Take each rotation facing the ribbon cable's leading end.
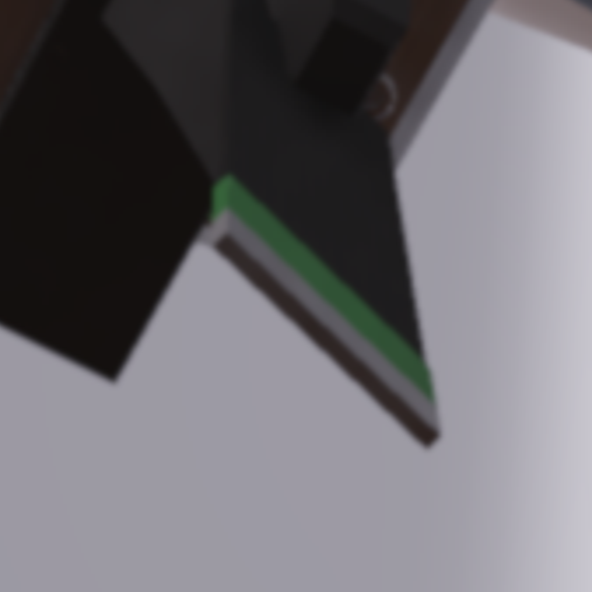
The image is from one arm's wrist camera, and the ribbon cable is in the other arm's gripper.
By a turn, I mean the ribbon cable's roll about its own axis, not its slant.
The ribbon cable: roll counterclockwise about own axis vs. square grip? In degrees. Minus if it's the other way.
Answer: -17

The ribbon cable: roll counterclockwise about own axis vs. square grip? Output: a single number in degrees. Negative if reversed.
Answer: -17
